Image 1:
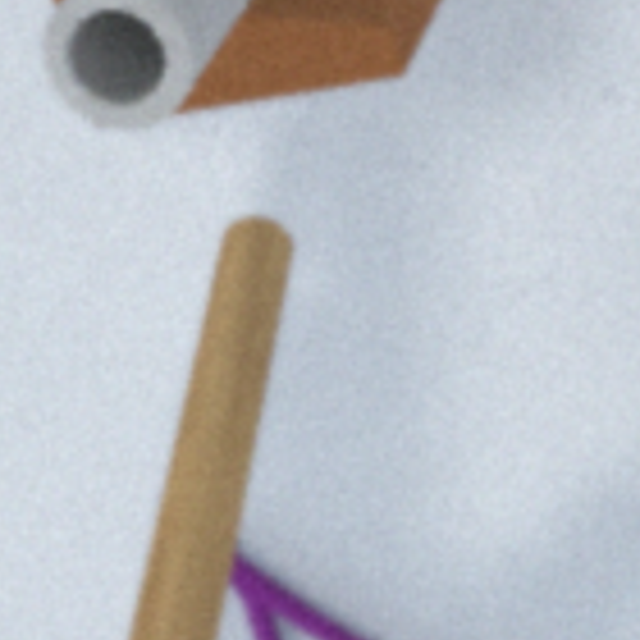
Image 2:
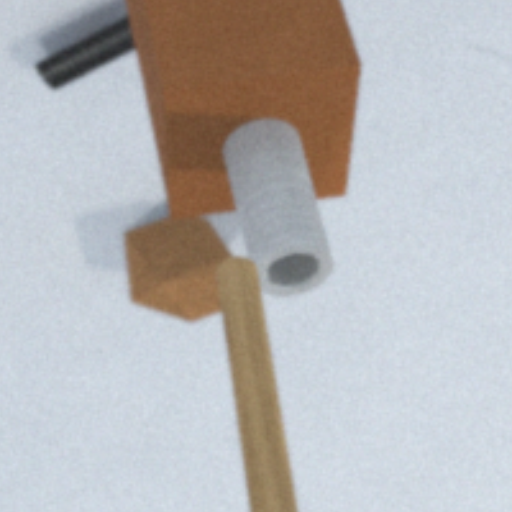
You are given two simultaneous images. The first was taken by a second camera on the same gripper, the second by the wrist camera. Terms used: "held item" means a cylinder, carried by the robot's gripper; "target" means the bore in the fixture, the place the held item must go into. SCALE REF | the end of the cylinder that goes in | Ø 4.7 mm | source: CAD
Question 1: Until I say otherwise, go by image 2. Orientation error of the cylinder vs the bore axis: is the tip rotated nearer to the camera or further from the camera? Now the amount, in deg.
10° further
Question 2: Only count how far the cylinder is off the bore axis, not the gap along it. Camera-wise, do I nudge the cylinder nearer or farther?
farther
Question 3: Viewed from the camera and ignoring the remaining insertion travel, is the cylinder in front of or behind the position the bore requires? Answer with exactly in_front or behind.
in_front
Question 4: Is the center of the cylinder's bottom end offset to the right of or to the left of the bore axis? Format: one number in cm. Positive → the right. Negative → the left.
-0.7
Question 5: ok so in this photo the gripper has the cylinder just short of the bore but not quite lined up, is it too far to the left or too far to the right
too far to the left
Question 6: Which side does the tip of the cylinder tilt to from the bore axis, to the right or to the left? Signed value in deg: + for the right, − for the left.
+3
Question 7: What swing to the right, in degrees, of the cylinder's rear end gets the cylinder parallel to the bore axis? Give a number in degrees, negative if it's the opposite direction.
+3
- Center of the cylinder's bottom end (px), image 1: [257, 246]
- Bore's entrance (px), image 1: [116, 58]
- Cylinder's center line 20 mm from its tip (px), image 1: [213, 448]
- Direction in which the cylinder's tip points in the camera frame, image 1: [0.15, -0.67, 0.73]
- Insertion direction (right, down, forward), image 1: [0.27, -0.55, 0.79]
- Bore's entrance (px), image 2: [293, 271]
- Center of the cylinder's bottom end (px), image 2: [236, 271]
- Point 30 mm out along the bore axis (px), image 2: [347, 481]
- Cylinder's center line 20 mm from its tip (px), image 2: [257, 404]
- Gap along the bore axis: 0.7 cm
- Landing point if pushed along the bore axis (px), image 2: [225, 222]
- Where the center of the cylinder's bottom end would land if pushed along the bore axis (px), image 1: [284, 196]
